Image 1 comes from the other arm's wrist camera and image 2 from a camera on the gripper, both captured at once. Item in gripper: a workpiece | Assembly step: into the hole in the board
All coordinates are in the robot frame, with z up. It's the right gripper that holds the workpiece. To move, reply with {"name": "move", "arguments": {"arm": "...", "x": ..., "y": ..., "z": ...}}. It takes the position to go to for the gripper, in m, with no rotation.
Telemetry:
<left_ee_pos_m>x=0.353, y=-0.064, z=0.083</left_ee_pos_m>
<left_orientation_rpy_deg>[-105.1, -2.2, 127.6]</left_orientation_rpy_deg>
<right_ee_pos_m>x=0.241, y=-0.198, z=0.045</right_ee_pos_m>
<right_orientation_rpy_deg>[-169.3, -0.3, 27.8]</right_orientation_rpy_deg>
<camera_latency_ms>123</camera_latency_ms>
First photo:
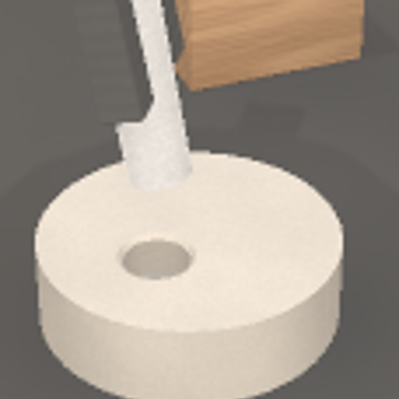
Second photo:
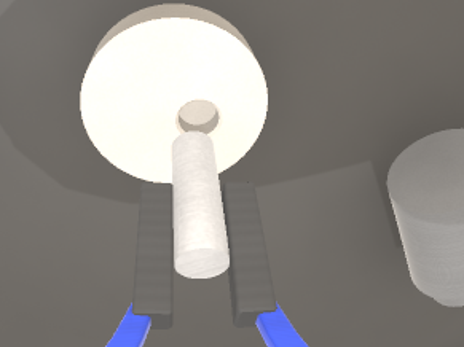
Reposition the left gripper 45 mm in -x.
{"name": "move", "arguments": {"arm": "left", "x": 0.308, "y": -0.064, "z": 0.083}}
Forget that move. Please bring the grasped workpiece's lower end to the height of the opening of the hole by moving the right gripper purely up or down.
{"name": "move", "arguments": {"arm": "right", "x": 0.241, "y": -0.198, "z": 0.031}}
